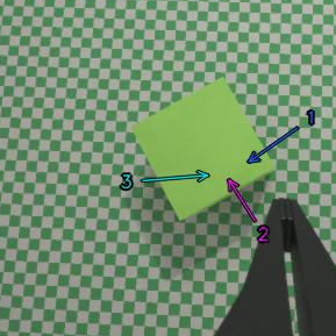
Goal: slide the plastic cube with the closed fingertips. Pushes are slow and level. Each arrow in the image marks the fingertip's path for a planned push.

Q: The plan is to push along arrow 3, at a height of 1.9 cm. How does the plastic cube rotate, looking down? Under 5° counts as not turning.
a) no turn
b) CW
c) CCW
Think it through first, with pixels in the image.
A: The push goes from [142, 180] to [207, 175].
In the image, it goes mostly right.
The center of mass is at [209, 152].
The push's line passes below the center of mass.
Pushing right, below the center of mass, turns it counterclockwise.
Answer: c
